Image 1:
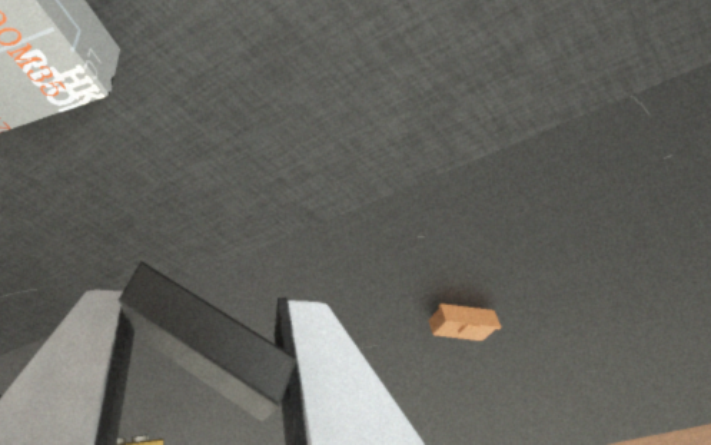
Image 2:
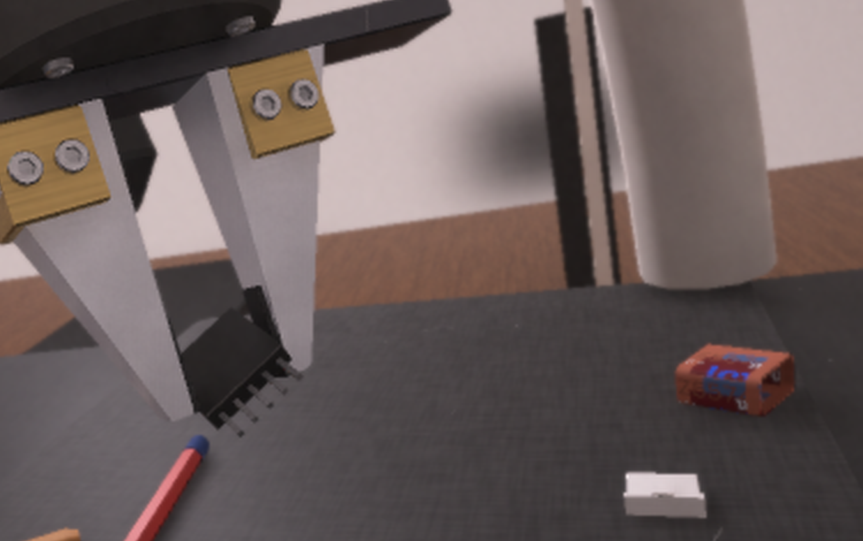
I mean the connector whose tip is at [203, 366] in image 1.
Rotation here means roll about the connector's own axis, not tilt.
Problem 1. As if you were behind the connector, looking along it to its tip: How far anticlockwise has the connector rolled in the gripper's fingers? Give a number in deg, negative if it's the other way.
-27

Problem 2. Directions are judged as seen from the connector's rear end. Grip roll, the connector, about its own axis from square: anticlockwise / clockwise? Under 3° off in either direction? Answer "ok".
Clockwise

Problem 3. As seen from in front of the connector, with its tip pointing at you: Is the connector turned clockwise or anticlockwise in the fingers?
Anticlockwise
